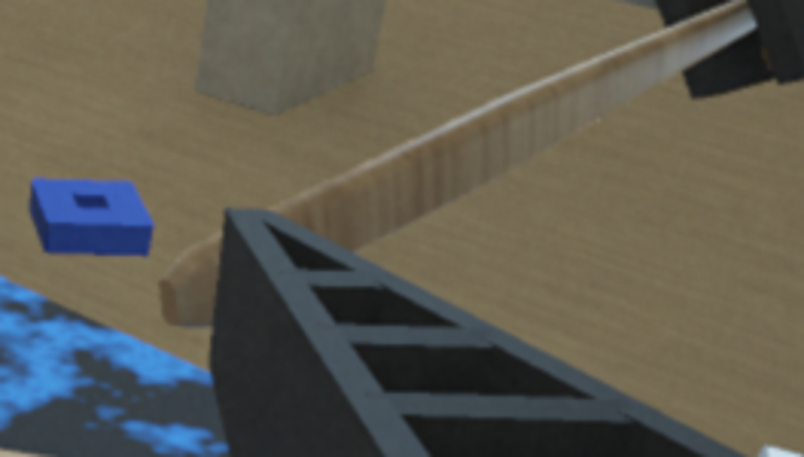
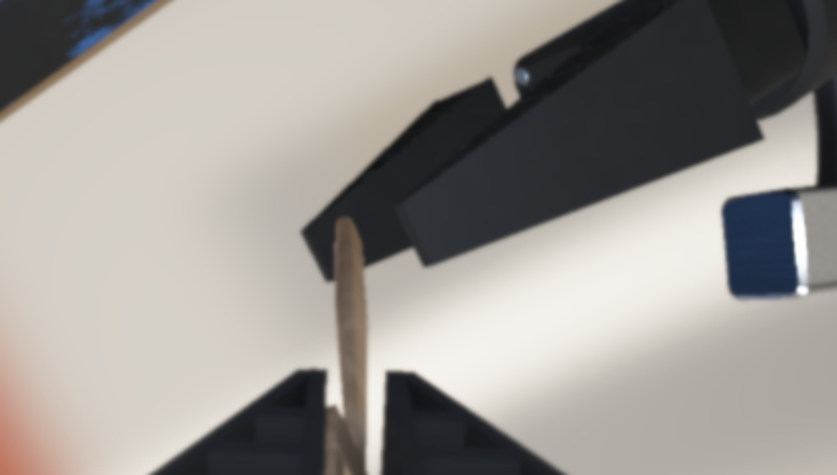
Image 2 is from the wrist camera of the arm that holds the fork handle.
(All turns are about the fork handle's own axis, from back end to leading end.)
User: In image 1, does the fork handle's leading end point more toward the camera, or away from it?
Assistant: Toward
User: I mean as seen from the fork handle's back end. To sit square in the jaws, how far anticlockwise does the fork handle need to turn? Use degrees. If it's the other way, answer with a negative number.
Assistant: -23
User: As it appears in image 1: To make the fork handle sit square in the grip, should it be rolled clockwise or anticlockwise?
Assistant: Anticlockwise
